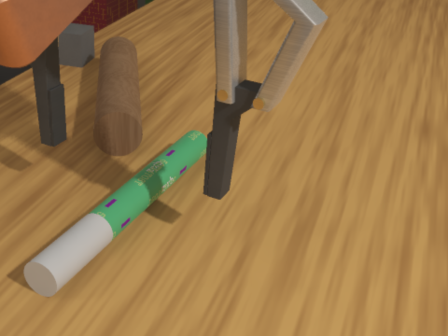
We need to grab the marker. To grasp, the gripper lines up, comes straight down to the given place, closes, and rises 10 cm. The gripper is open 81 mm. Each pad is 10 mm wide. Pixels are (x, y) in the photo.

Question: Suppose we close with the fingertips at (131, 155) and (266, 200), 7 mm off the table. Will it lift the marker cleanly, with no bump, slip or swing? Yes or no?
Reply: Yes
